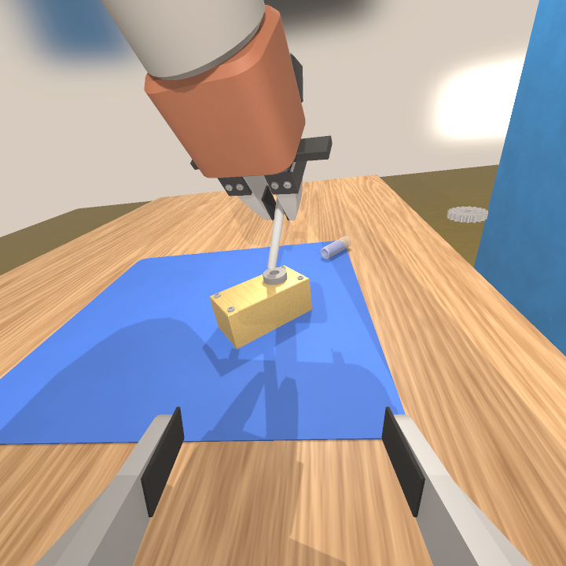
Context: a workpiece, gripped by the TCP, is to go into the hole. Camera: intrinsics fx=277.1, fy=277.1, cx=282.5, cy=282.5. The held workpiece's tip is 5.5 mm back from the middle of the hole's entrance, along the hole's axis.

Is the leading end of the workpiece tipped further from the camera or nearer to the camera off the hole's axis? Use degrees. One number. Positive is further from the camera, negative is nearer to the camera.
8

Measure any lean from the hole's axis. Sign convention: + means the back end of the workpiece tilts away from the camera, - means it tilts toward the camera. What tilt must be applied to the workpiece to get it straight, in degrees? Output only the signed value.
+8

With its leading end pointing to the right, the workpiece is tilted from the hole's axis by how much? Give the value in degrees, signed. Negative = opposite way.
-15

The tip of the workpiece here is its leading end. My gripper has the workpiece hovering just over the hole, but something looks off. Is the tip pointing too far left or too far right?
Too far left.

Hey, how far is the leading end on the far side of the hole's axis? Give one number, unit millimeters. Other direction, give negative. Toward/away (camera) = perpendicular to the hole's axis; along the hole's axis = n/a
0.5

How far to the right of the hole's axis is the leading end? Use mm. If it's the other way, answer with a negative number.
-1.7

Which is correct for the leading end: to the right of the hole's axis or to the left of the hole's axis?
left

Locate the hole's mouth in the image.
[274, 272]

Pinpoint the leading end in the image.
[271, 267]

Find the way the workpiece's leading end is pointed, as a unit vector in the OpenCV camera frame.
[-0.15, 0.80, 0.58]

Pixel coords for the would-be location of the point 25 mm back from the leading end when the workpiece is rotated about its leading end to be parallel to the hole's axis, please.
[267, 240]

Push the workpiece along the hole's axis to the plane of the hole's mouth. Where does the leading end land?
[272, 272]

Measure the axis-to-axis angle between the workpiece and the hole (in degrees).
17
